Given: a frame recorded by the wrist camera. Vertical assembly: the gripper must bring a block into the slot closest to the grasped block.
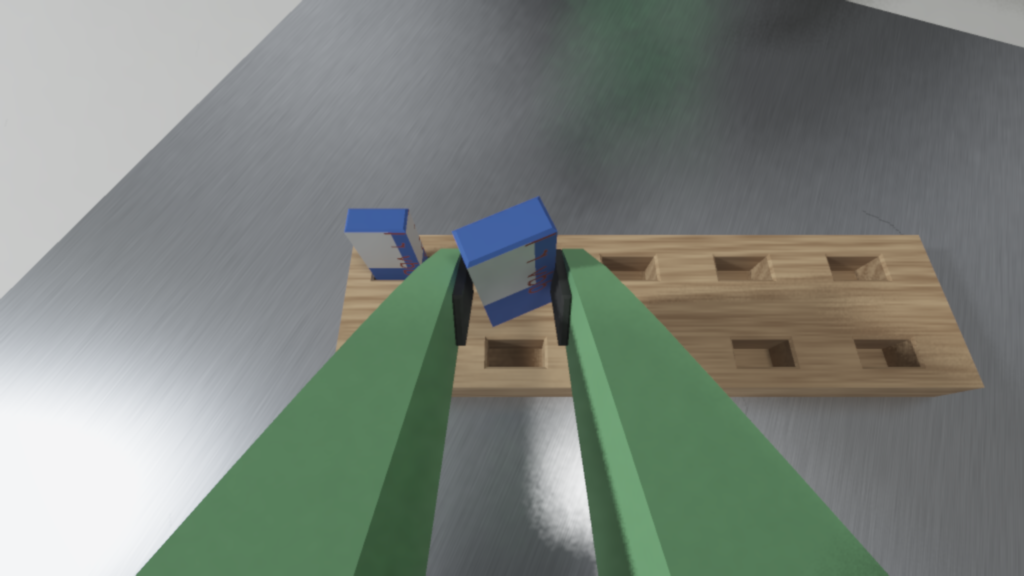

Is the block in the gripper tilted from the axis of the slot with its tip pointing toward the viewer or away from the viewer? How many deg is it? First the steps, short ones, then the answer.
If it were straight, the block would be seen about 22° from end-on
It's seen about 18° from end-on
Its top leans 22 - 18 = 4° toward the viewer, so its tip points away from the viewer
=> Away, 4°
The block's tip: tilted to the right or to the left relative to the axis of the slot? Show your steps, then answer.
Tip at [516, 302]
30 mm back along its center line: [508, 253]
If it were straight, that would be at [518, 242]
The difference has a component of 10.1 px to the left
At about 5.43 px/mm, that's 10.1 / 5.43 = 1.9 mm
Its top leans asin(1.9 / 30) = 4° that way, so its tip points to the right
=> Right
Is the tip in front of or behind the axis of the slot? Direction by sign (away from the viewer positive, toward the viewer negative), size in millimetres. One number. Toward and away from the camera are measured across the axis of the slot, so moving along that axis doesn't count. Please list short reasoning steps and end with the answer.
Tip at [516, 302], slot at [516, 352]
Gap along the axis ≈ 23.4 mm
Pushed straight in, it lands at [516, 331]
Its miss has a component of 21.0 px away from the viewer
Scale that way ≈ 3.27 px/mm
Offset = 21.0 / 3.27 = 6.4 mm
=> 6.4
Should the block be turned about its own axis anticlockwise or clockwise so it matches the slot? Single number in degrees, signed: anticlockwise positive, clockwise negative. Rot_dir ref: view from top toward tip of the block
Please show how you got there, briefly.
Across its tip, its midline runs from [490, 313] to [543, 291]
Matched to the slot, that would run from [487, 303] to [546, 301]
So it's rolled about 23° anticlockwise
=> -23
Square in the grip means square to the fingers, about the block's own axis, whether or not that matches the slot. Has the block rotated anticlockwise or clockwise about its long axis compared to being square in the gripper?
Anticlockwise
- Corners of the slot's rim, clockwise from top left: [487, 338], [544, 338], [545, 366], [486, 366]
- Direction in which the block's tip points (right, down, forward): [0.06, 0.33, 0.94]
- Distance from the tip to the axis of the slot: 6.4 mm
